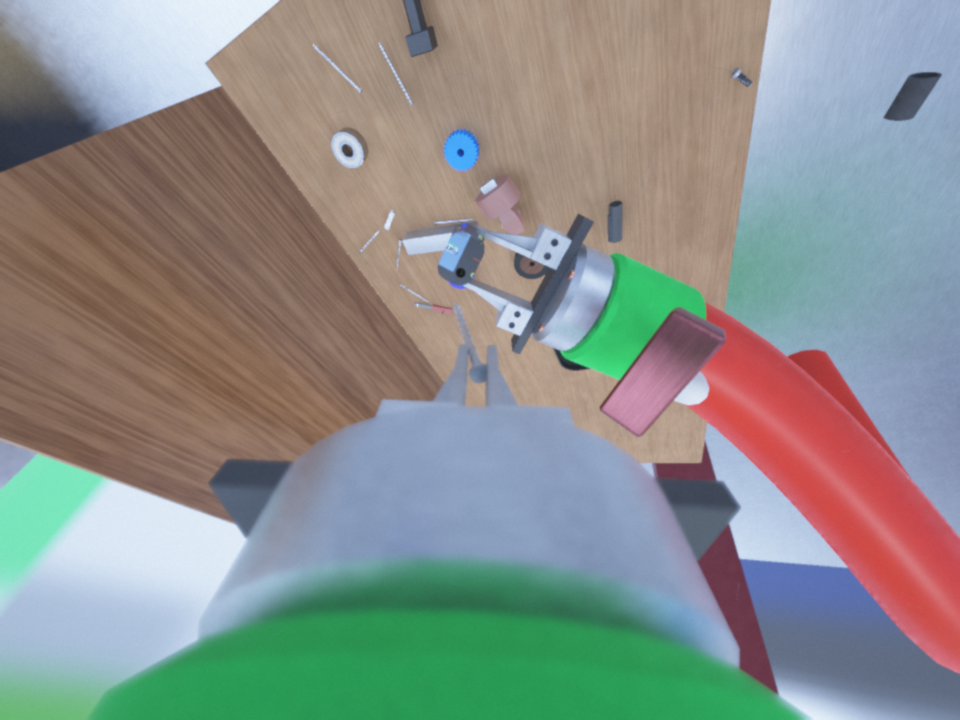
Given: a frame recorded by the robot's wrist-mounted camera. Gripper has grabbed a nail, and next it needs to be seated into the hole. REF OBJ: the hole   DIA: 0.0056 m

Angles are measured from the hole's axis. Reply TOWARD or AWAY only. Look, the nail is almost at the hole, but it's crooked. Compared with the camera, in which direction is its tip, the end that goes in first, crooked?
AWAY
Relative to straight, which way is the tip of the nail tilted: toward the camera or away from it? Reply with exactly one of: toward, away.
away
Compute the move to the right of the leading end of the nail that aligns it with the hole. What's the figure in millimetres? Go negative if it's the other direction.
-0.6
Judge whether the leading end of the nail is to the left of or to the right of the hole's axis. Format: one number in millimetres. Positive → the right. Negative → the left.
0.6
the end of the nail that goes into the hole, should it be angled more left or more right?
right
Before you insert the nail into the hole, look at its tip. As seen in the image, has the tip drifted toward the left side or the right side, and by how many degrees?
The left side, 11 degrees
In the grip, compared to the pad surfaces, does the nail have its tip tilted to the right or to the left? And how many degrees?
left, 12 degrees
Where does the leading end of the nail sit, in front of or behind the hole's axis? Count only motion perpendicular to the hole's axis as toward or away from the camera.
in front
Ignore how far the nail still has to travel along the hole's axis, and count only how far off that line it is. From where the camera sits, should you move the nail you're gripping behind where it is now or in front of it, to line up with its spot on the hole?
Behind
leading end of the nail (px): [455, 303]
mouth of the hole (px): [460, 272]
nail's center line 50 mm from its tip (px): [476, 364]
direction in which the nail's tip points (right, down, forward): [-0.17, -0.50, 0.85]
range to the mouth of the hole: 19.5 cm
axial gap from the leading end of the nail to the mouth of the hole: 53.7 mm
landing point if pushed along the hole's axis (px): [462, 268]
